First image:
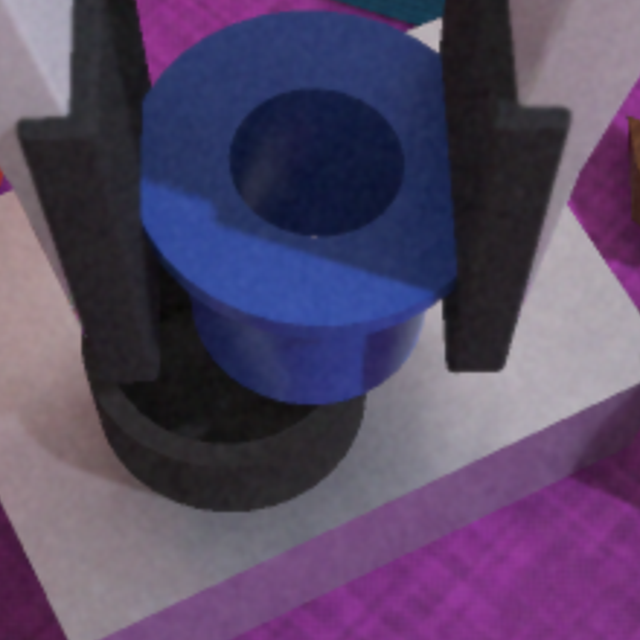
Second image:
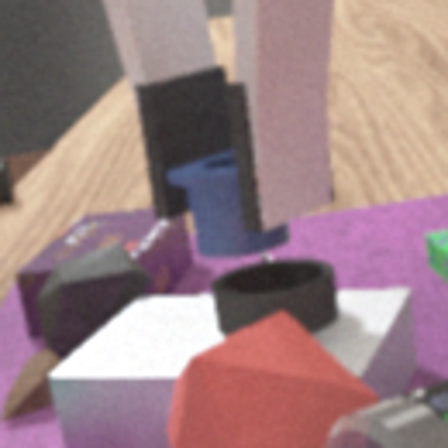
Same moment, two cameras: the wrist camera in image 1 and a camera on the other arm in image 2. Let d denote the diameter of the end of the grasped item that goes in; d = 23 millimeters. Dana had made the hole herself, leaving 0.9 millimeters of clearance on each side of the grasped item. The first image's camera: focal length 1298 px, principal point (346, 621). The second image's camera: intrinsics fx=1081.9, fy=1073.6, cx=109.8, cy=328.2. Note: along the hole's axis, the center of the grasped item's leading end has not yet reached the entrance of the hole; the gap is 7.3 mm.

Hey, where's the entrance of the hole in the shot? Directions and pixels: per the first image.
(227, 335)
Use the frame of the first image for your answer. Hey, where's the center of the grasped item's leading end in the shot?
(309, 299)
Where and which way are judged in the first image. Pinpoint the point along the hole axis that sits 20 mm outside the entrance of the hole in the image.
(216, 217)
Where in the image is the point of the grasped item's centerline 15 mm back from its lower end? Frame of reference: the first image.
(314, 205)
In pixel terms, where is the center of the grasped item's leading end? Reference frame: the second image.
(244, 244)
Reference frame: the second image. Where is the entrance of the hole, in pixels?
(271, 276)
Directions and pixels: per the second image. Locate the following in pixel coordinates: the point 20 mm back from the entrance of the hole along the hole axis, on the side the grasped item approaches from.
(260, 197)
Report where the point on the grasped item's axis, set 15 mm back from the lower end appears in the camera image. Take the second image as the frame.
(234, 185)
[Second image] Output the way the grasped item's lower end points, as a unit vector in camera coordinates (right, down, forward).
[0.19, 0.94, 0.30]
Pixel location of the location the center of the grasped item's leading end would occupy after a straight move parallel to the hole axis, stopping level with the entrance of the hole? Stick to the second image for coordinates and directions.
(248, 272)
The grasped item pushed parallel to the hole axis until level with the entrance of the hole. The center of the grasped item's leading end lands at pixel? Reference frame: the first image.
(308, 338)
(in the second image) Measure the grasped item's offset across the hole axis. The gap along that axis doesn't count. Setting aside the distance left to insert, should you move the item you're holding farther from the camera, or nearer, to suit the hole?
Nearer
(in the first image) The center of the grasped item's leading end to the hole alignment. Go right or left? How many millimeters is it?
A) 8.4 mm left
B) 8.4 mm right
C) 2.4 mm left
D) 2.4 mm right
A
